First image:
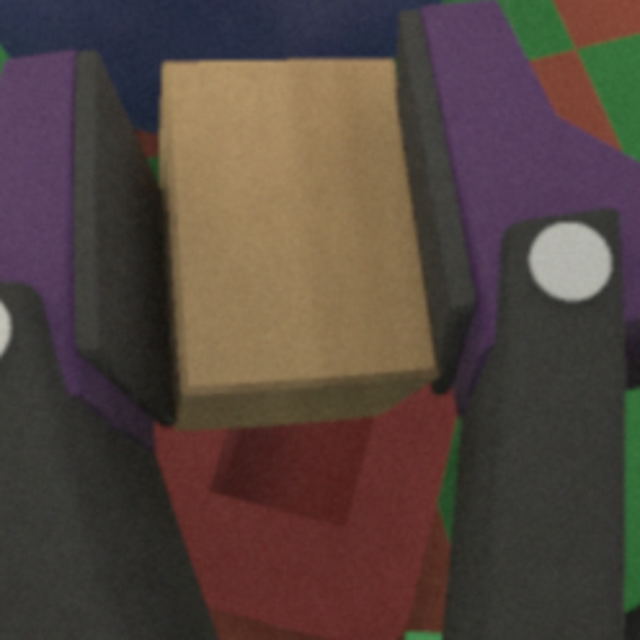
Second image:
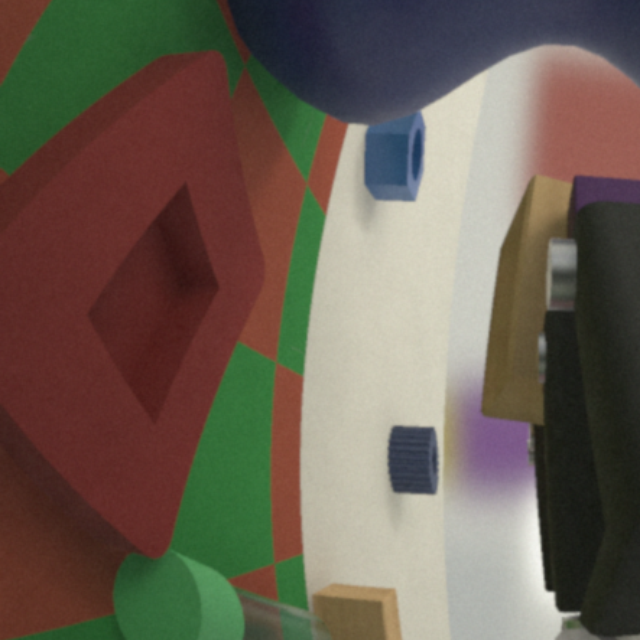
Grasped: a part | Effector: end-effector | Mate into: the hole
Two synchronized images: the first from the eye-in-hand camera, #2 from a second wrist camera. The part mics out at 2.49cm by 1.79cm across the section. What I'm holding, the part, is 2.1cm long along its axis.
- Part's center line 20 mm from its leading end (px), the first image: [295, 215]
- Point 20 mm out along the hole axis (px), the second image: [286, 307]
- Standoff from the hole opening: 47.2 mm

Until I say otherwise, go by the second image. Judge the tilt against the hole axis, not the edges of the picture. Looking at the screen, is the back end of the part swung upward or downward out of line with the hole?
downward

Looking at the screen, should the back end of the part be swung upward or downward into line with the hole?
upward
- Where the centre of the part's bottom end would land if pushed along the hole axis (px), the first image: [303, 399]

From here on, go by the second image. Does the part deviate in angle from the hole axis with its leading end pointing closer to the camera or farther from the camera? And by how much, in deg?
Closer, 9 degrees

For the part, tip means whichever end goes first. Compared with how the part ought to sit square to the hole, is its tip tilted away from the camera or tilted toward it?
Toward it
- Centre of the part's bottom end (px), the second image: [501, 298]
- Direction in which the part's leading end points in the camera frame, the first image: [-0.20, 0.42, 0.88]

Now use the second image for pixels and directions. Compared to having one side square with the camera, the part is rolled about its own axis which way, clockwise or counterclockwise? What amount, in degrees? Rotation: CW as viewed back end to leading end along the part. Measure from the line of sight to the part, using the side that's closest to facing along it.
Clockwise, 27 degrees
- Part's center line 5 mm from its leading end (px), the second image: [541, 306]

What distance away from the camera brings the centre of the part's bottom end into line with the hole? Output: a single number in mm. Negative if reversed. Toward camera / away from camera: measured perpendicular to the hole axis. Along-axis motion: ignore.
-1.7

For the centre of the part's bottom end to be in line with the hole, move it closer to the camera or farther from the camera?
Closer
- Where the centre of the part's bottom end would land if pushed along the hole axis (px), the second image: [170, 281]
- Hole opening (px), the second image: [163, 298]
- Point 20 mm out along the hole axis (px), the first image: [288, 386]
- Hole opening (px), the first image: [301, 419]
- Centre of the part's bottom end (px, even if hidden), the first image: [264, 289]

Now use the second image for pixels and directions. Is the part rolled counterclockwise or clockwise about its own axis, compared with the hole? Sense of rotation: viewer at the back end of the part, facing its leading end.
Counterclockwise
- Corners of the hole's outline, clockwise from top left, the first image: [261, 315], [392, 346], [346, 527], [208, 491]

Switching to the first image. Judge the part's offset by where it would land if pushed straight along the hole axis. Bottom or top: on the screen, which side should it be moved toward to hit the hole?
bottom

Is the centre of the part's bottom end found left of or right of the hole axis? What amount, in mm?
Right, 0.2 mm
